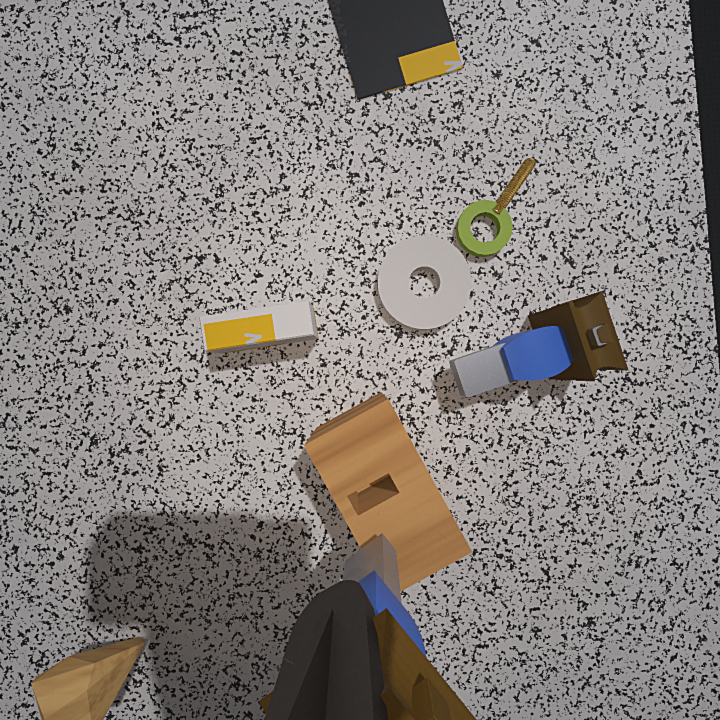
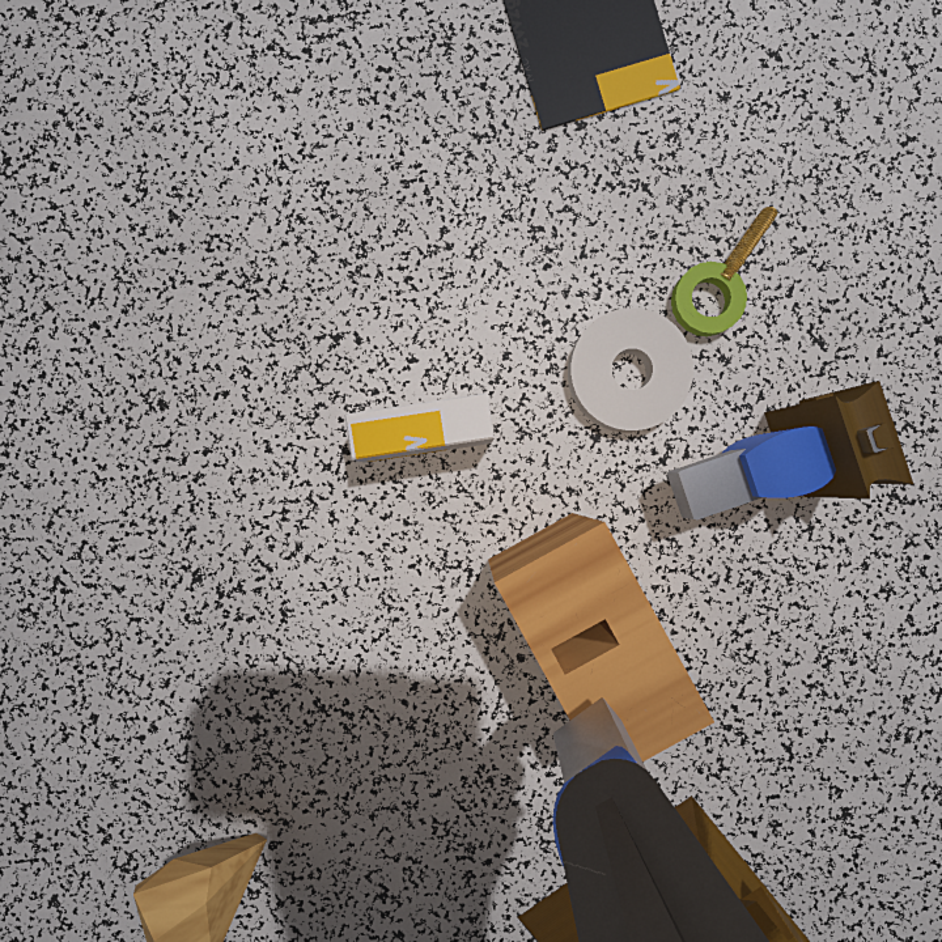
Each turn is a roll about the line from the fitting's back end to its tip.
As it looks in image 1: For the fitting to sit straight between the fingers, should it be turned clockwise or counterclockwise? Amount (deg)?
clockwise, 10°
